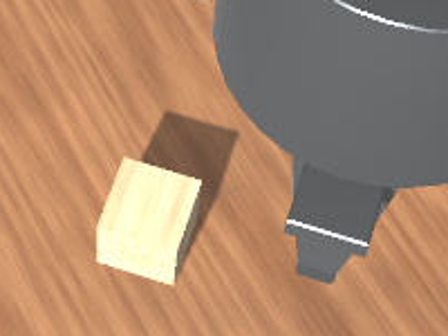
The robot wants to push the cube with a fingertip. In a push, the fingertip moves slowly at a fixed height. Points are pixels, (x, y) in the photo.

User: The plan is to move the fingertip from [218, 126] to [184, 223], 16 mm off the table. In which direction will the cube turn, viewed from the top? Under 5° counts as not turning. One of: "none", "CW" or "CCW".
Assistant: CW
